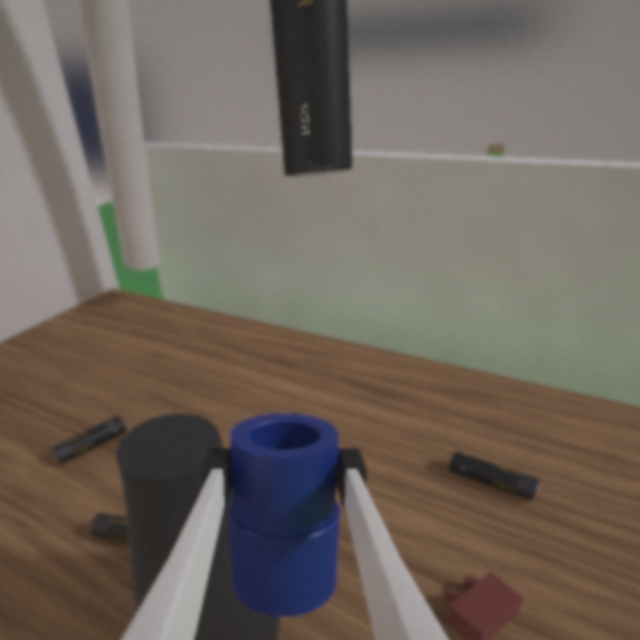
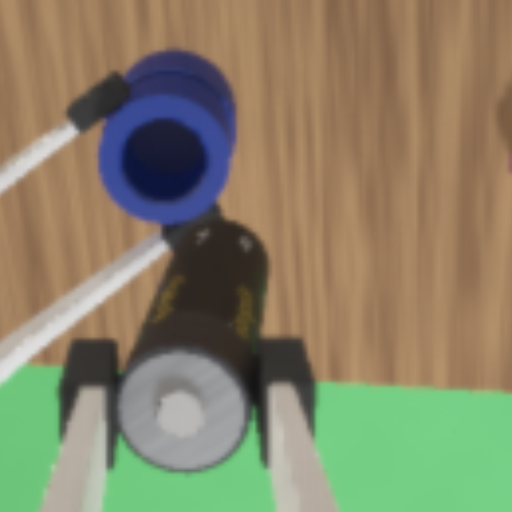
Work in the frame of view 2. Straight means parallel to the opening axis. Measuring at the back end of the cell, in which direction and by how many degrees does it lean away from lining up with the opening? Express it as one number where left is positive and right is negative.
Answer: +4°
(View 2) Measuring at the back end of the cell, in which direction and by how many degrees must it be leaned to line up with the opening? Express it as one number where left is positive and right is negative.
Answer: -4°
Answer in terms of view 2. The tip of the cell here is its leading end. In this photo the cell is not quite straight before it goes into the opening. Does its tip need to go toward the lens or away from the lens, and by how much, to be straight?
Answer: Toward the lens, 3°
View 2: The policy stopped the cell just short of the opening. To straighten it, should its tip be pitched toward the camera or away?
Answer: Its tip should be pitched toward the camera.
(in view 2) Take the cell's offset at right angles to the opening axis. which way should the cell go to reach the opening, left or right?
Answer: left
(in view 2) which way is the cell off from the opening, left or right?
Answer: right
